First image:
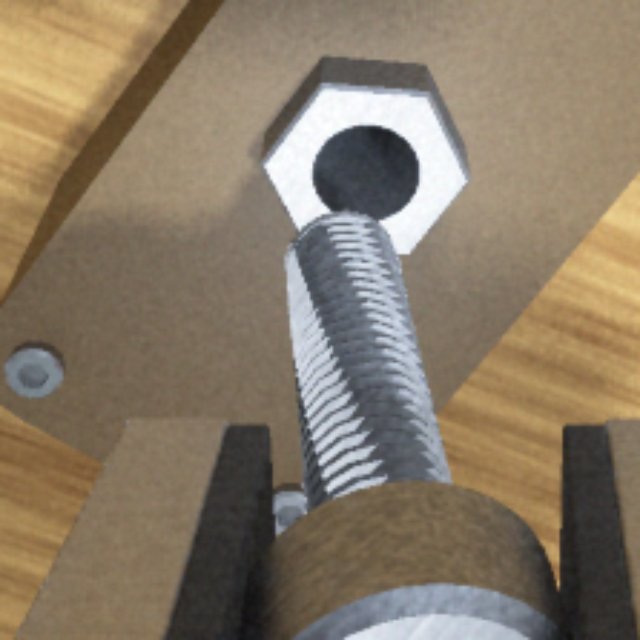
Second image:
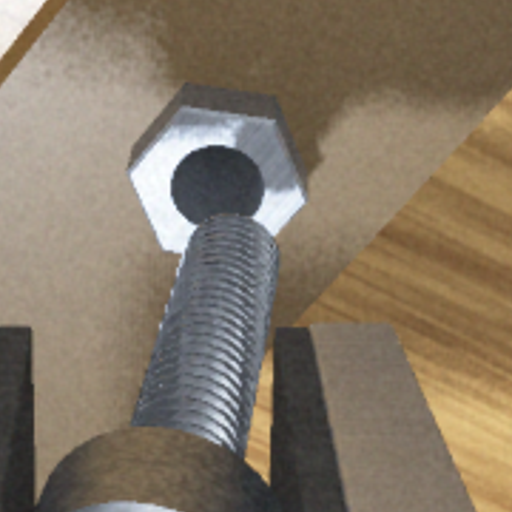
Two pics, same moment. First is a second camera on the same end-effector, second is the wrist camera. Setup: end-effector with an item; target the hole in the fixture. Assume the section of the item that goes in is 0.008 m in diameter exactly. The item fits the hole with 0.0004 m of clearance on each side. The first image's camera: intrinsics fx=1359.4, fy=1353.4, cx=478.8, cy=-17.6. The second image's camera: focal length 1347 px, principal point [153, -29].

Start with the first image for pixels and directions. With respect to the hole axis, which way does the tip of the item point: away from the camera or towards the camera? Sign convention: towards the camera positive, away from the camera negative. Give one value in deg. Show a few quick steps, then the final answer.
If it were straight, the item would be seen about 29° from end-on
It's seen about 29° from end-on
Its rear end leans 29 - 29 = 0°
Final answer: 0
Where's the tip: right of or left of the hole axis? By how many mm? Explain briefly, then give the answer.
Tip at [341, 257], hole at [366, 174]
Gap along the axis ≈ 13.0 mm
Pushed straight in, it lands at [343, 177]
Its miss has a component of 22.6 px left
Scale that way ≈ 12.51 px/mm
Offset = 22.6 / 12.51 = 1.8 mm
Final answer: left, 1.8 mm
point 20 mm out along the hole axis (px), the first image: [367, 305]
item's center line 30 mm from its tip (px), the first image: [386, 546]
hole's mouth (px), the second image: [217, 188]
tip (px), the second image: [233, 254]
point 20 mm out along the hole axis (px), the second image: [207, 299]
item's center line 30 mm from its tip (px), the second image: [175, 486]
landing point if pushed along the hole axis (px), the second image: [237, 186]
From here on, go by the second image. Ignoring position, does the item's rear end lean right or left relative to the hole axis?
left
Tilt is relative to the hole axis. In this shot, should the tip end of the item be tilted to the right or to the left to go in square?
It should be tilted to the left.
